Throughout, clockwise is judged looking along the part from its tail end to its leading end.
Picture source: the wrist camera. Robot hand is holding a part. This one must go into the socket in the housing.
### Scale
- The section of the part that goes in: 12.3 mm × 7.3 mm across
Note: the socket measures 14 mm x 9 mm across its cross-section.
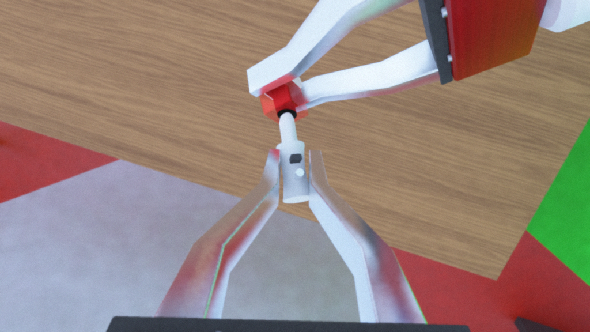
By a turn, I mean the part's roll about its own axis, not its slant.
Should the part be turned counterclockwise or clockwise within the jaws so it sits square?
counterclockwise
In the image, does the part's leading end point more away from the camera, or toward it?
away
